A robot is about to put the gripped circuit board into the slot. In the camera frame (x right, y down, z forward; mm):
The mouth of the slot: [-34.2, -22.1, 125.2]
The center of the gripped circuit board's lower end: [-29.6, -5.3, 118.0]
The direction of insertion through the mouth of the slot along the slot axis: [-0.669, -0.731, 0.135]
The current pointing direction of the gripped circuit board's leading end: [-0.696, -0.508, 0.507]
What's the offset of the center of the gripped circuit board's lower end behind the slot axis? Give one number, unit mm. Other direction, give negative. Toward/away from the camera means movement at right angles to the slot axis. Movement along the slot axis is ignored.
-4
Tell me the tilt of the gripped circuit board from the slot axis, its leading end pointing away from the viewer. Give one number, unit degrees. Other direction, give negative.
24
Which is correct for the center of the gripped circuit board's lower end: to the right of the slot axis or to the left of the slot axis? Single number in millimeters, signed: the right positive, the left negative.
-8
